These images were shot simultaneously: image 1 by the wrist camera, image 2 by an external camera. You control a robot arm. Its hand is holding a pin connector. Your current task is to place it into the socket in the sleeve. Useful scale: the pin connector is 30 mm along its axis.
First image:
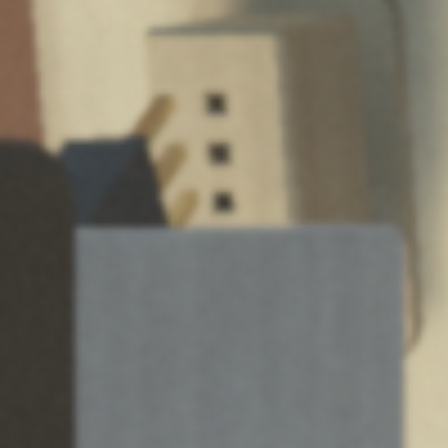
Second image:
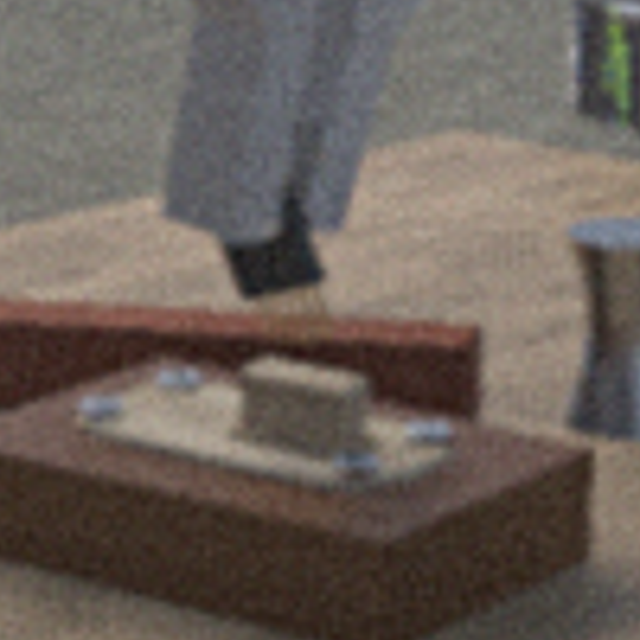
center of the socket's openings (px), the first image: x=223, y=201
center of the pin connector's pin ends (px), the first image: x=190, y=196
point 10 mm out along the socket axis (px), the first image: x=116, y=235
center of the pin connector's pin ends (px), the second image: x=304, y=340
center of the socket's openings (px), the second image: x=303, y=374
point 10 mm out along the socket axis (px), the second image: x=303, y=306
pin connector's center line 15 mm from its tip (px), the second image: x=266, y=243
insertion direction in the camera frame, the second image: [0.00, 0.97, 0.26]
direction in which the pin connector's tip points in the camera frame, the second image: [0.36, 0.91, 0.21]
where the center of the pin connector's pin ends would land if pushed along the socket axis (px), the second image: x=304, y=377
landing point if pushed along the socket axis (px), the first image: x=245, y=179

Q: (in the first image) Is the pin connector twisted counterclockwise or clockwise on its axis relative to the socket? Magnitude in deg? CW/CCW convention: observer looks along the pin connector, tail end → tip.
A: counterclockwise, 1.5°

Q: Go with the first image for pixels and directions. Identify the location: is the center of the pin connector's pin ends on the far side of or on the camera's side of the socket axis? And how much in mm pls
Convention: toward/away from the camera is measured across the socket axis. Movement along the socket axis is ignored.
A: camera's side, 1.6 mm

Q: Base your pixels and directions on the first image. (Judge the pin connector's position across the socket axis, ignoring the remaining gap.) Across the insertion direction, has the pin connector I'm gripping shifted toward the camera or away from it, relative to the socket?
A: It has shifted toward the camera.

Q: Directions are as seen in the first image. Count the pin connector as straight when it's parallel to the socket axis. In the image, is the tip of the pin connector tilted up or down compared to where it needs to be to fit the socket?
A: up

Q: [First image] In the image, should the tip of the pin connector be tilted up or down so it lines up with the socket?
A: down

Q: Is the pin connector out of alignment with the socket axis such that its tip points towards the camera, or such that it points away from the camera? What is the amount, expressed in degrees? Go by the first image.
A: away, 5.8°
